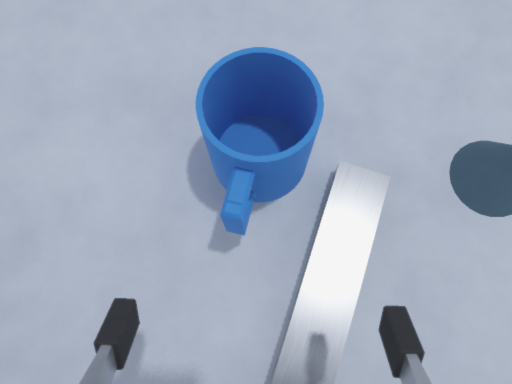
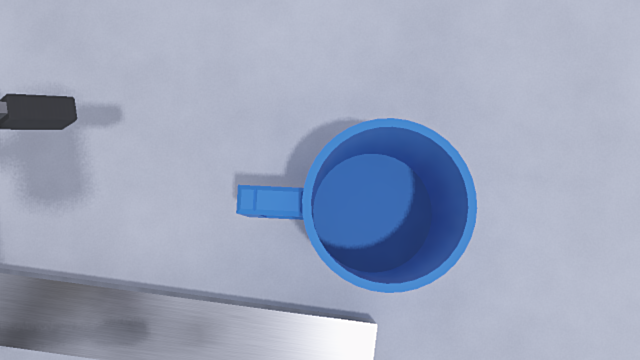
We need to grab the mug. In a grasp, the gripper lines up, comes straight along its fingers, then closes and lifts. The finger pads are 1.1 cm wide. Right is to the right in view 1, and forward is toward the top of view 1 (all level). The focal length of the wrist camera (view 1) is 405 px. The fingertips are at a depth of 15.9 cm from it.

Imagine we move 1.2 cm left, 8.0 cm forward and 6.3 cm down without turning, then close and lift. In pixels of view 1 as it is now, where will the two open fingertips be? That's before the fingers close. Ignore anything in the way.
[160, 171] and [318, 175]

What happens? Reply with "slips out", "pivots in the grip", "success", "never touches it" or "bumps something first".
success

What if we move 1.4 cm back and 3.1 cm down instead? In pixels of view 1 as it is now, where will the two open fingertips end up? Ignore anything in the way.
[155, 342] and [363, 348]

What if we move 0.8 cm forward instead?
[140, 290] and [378, 296]

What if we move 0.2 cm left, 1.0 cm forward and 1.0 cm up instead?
[128, 284] and [380, 291]

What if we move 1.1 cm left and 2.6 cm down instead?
[130, 311] and [339, 317]

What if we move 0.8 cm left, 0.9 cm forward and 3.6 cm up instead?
[83, 281] and [387, 290]

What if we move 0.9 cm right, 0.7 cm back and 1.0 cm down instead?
[166, 328] and [398, 335]

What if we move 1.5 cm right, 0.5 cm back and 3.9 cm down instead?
[191, 321] and [389, 327]

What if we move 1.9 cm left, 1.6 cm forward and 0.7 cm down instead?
[101, 272] and [327, 278]
